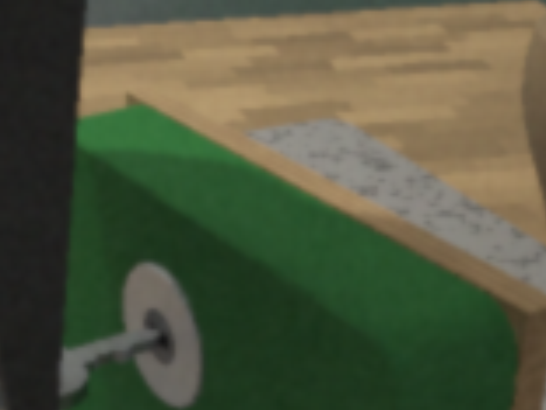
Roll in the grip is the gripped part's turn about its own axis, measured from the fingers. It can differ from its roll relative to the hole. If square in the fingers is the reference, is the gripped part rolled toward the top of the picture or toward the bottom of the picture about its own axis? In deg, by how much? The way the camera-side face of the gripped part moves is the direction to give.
Unclear from this view: probably between 29.0 degrees up and 25.0 degrees down. I'd look again from closer, or from another side.

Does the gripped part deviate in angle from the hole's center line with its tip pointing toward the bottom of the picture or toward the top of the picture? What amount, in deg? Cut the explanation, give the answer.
0.0 degrees

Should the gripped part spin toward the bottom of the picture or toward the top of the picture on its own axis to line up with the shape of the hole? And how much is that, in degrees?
Hard to tell from this view: probably between 29.0 degrees up and 25.0 degrees down. I'd look again from closer, or from another side.
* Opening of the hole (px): (159, 336)
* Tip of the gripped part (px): (158, 337)
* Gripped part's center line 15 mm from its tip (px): (92, 357)

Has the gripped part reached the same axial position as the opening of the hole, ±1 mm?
Yes
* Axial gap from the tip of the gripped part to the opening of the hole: 0 mm
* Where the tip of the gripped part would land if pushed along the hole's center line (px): (159, 336)
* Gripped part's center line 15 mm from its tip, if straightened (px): (92, 357)
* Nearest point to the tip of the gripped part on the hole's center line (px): (158, 337)
